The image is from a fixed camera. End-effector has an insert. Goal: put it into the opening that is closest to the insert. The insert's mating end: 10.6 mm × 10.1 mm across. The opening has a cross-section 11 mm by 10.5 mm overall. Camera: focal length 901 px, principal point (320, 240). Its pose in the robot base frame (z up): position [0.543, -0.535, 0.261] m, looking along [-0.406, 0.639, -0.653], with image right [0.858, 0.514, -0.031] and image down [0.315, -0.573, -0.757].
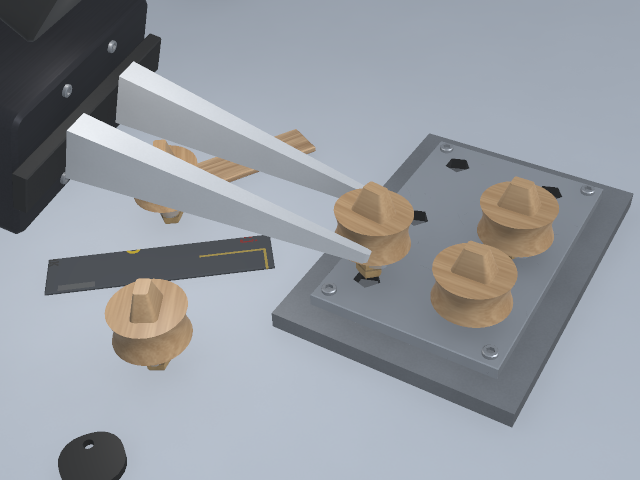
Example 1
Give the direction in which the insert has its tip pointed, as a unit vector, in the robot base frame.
[-0.03, -0.05, -1.00]

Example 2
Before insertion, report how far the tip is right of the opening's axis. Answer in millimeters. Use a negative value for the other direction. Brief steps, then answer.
Tip at (369, 271), opening at (367, 278)
Gap along the axis ≈ 2.2 mm
Pushed straight in, it lands at (369, 275)
Its miss has a component of 2.1 px right
Scale that way ≈ 2.5 px/mm
Offset = 2.1 / 2.5 = 0.8 mm
Final answer: 0.8

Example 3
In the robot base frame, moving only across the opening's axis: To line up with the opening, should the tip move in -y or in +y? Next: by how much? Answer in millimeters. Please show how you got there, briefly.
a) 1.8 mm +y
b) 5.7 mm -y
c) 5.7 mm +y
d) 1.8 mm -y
Move right ≈ -0.8 mm, along [0.88, 0.48, 0.00]
Move away from the camera ≈ -1.6 mm, along [-0.48, 0.88, 0.00]
y: -0.8 × 0.48 + -1.6 × 0.88 = -1.8 mm
Final answer: d

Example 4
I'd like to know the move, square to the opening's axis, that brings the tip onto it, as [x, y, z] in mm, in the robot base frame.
[0.0, -1.8, 0.0]

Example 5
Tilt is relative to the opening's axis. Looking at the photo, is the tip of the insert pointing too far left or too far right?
It's pointing too far left.

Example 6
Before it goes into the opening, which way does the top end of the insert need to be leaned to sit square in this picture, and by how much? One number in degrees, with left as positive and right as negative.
3°

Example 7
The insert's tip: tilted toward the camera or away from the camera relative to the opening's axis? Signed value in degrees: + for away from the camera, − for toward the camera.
-2

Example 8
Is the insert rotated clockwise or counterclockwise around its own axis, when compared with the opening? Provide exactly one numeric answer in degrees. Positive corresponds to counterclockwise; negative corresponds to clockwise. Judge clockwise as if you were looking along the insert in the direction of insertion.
-9

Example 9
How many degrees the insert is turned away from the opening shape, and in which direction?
9° clockwise

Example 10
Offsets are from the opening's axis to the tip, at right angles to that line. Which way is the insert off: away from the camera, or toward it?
away

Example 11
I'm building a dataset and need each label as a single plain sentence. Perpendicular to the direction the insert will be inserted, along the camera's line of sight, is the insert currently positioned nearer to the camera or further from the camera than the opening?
It is positioned further from the camera.

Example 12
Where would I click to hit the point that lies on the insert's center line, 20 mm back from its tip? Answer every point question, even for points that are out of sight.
(372, 232)

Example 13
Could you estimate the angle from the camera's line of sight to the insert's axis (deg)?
49°

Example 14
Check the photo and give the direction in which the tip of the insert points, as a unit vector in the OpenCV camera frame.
[-0.02, 0.78, 0.63]

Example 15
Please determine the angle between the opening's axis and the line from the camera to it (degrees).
47°
